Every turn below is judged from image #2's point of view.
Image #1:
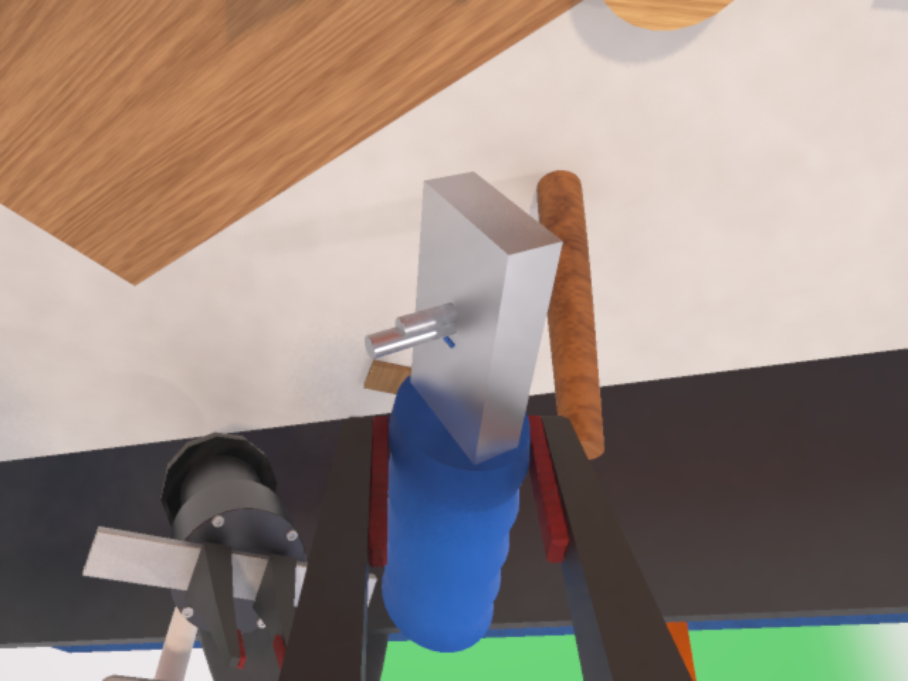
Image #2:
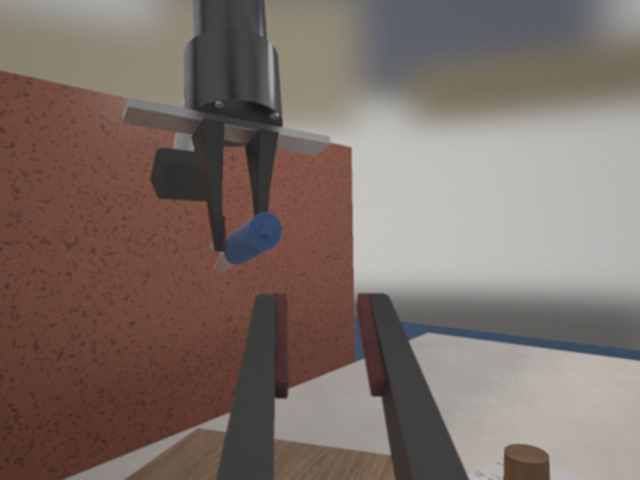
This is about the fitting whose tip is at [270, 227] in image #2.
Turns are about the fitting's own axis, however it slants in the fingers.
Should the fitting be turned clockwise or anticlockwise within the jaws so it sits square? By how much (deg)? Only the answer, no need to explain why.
Anticlockwise, 27°

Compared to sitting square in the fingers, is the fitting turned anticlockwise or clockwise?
Clockwise
